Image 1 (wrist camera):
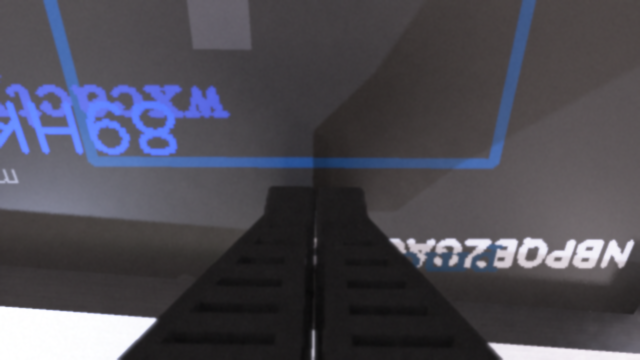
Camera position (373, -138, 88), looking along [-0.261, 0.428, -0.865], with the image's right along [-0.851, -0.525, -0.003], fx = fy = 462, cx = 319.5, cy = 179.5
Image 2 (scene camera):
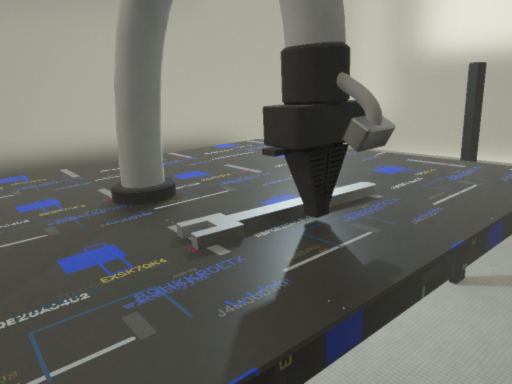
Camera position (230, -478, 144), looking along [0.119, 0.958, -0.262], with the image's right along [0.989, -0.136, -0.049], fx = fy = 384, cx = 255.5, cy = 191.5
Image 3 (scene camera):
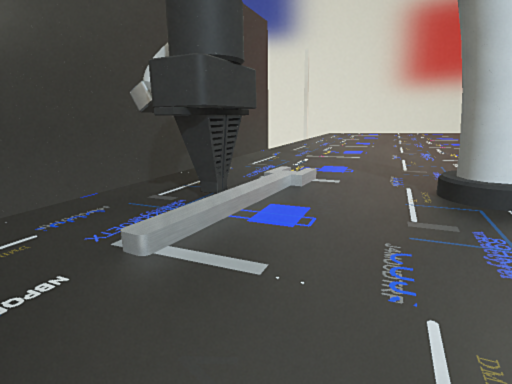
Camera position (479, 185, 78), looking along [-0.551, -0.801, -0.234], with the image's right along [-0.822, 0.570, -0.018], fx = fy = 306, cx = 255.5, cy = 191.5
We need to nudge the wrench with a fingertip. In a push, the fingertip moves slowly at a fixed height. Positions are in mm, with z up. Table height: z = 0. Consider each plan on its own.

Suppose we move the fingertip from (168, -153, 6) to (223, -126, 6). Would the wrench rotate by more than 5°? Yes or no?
No

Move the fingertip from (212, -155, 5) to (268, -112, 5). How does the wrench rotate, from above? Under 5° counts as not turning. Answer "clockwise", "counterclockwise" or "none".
none

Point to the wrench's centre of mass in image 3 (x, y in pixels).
(253, 191)
